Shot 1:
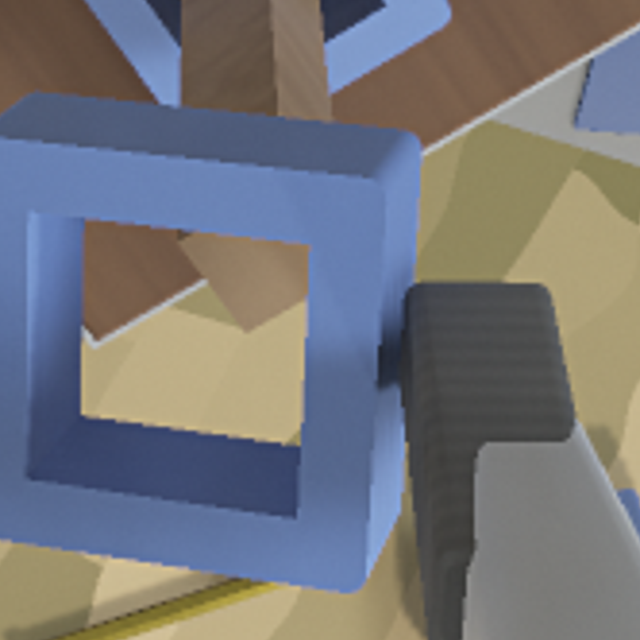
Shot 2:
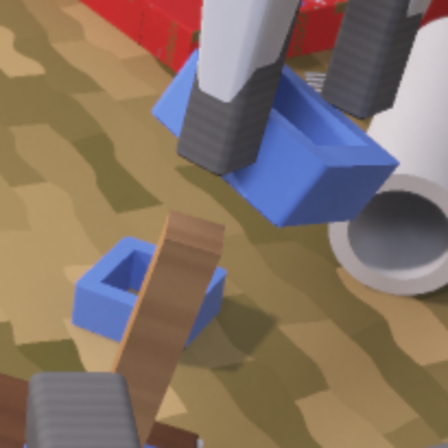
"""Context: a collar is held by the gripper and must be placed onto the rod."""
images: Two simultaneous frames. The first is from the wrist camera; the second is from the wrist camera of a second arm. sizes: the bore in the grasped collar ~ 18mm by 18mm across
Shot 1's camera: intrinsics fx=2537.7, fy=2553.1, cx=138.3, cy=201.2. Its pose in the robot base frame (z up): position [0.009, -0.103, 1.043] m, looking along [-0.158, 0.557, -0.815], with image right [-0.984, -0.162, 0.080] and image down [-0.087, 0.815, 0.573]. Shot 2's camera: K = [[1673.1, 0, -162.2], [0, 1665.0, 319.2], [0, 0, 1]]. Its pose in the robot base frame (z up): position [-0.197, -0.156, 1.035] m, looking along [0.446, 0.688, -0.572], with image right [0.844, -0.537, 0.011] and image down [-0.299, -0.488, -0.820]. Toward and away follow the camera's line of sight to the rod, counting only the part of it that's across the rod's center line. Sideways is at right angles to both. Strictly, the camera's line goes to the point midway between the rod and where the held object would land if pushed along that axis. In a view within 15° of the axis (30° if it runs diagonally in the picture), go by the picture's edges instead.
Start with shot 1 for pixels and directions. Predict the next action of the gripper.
Tilt the collar's tail end 15.3° right and 10.0° away from the camera, pivoting on its leading end. Twist it 34.0° counterclockwise, as seen from its tail end. Shift the collar 3.7 mm right and 3.3 mm away from the camera. Then slide it straight on.
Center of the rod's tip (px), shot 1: (263, 258)
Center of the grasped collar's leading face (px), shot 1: (211, 306)
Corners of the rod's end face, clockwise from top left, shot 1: (177, 242), (282, 179), (350, 273), (245, 334)
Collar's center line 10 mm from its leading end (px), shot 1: (169, 357)
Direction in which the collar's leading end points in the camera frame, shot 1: [0.29, -0.28, 0.91]
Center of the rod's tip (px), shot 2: (195, 231)
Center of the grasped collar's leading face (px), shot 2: (253, 167)
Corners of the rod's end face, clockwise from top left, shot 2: (170, 209), (225, 225), (221, 255), (164, 238)
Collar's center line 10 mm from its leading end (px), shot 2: (293, 115)
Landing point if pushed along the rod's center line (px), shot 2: (225, 235)
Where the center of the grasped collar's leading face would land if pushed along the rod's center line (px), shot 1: (210, 218)
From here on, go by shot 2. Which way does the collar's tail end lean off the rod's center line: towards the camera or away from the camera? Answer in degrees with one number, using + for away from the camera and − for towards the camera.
10.1
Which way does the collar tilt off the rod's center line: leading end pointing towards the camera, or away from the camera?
Towards
